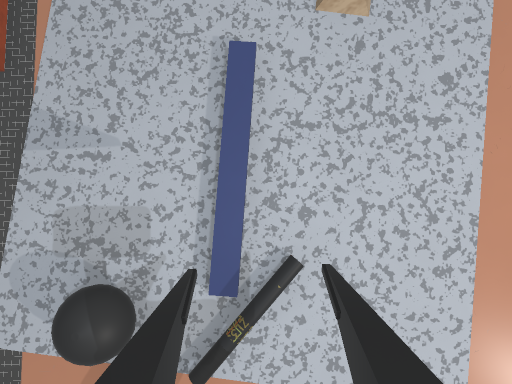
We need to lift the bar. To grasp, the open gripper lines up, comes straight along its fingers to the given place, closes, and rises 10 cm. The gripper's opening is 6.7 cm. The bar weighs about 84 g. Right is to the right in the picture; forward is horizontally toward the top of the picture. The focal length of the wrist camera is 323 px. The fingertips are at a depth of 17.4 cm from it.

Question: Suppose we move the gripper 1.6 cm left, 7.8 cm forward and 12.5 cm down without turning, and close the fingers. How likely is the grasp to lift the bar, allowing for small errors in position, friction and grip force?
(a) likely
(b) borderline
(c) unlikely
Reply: a

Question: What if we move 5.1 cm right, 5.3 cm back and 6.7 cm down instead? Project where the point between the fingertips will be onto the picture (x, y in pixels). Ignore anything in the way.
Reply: [328, 329]

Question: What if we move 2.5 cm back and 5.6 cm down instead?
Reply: [258, 293]
